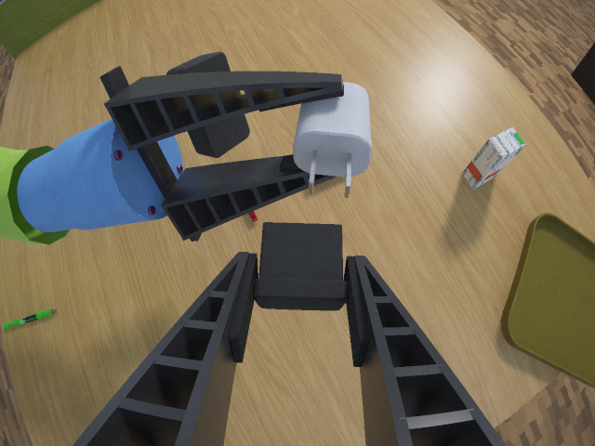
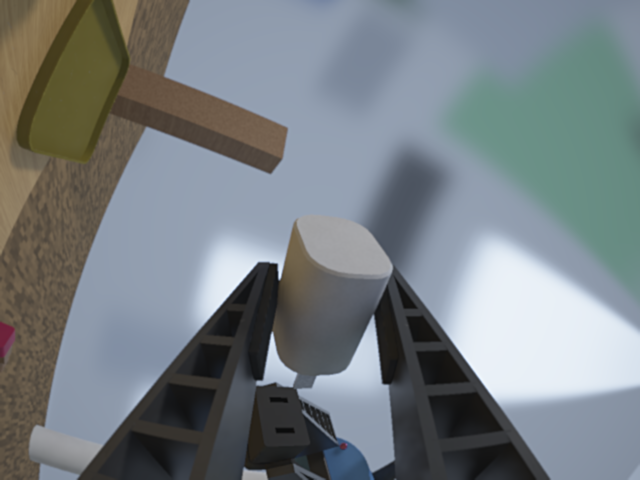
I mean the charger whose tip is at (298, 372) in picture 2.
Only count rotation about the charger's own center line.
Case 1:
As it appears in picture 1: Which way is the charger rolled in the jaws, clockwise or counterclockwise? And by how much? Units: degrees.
Clockwise, 16°

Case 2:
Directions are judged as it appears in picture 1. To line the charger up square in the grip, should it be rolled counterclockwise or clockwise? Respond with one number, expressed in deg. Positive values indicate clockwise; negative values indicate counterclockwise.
-16

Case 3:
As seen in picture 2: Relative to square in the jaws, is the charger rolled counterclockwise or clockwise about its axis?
Counterclockwise
